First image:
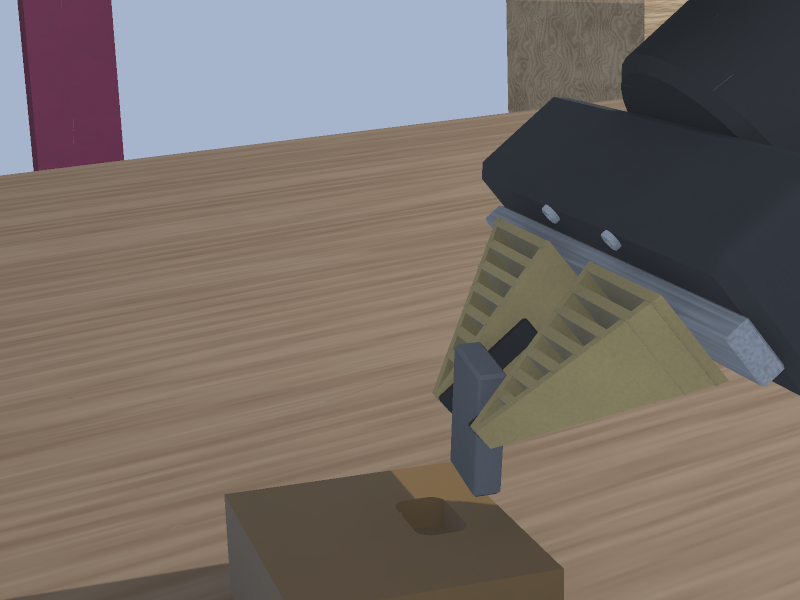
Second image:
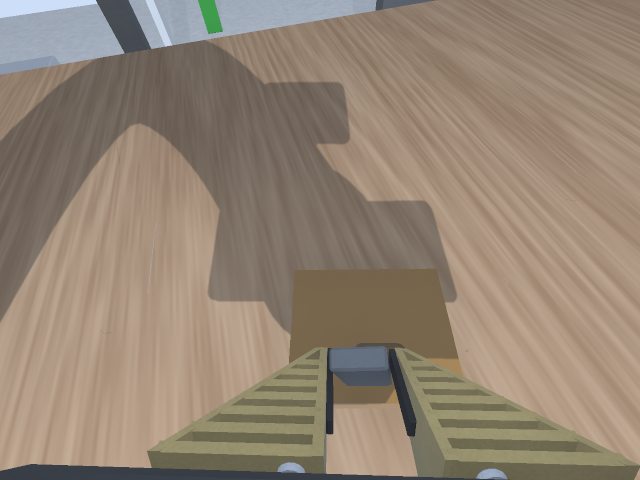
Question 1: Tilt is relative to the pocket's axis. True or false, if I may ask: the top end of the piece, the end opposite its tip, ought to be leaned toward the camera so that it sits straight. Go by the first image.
False
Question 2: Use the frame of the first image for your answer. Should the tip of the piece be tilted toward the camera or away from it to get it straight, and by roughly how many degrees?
Toward the camera, 10.8°
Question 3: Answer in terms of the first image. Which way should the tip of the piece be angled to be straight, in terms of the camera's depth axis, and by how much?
Toward the camera, 10.8°
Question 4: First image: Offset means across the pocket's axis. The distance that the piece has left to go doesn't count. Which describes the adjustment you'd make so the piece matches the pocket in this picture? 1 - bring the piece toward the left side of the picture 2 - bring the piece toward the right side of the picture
1
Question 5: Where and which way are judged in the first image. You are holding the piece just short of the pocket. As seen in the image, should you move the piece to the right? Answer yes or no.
No
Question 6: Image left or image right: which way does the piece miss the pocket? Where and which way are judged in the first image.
Image right
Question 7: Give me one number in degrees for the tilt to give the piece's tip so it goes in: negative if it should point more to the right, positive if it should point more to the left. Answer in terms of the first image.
-3.3°
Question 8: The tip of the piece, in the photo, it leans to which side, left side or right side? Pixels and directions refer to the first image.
left
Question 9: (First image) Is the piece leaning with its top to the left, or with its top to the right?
Top to the right
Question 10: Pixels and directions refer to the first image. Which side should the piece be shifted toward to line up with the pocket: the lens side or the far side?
the far side
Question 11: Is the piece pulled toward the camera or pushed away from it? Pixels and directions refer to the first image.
pulled
